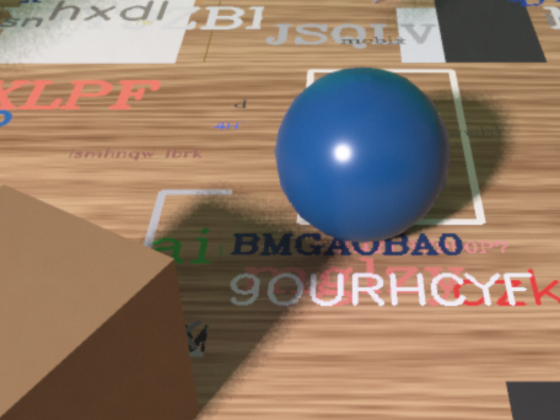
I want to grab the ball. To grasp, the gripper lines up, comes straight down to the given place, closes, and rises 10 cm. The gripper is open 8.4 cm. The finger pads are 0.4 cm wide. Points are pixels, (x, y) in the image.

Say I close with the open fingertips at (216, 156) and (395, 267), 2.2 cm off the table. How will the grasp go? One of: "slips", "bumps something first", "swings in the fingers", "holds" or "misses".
slips
